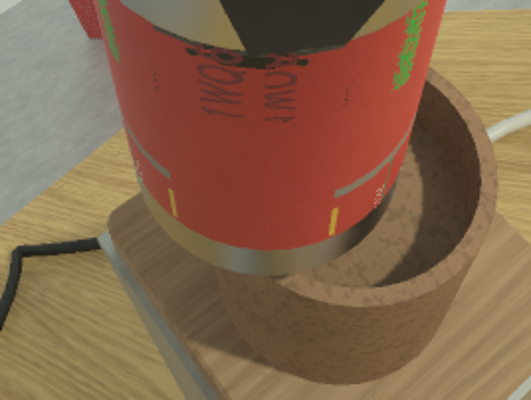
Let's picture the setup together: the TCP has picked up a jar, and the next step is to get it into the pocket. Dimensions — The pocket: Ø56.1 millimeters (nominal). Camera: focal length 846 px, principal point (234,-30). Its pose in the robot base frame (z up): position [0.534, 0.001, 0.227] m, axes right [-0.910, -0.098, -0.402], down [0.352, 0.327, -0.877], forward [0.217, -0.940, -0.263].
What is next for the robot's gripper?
Shift the jar 17.8 mm to the right and 4.7 mm further from the camera. Then slide it straight in.
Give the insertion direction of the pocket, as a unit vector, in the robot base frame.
[0.37, -0.51, -0.77]
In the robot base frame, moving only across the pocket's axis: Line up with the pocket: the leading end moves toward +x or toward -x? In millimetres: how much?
-x, 17.1 mm
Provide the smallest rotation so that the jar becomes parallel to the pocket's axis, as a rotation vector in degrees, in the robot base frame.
[0, 0, 0]
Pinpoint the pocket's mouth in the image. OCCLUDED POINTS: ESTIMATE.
(349,159)
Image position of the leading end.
(266,148)
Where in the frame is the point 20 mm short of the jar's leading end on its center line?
(267,97)
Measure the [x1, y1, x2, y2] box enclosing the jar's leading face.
[145, 49, 387, 268]
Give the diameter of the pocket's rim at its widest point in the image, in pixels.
262 px
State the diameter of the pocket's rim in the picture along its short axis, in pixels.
231 px
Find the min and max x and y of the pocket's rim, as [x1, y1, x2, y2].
[221, 52, 480, 288]
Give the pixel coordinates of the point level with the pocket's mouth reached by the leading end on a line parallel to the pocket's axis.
(266,168)
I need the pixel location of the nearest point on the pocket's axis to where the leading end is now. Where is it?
(353,139)
